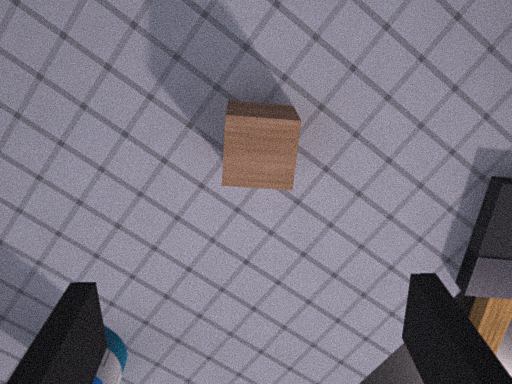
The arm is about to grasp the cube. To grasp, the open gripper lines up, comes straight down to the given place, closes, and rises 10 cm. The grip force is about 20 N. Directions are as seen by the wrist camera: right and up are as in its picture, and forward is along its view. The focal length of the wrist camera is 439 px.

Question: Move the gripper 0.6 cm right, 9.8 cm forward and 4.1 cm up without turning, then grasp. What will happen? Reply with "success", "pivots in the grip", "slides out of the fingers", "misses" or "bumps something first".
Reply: success

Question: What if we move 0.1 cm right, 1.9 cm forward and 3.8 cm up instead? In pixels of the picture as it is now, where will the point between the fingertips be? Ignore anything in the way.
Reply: (256, 173)

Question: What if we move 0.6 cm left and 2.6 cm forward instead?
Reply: (236, 287)

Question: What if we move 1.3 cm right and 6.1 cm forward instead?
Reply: (286, 269)

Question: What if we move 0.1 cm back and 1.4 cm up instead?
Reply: (254, 259)

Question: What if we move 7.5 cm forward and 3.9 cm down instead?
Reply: (255, 349)

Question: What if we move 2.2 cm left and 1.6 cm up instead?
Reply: (176, 252)
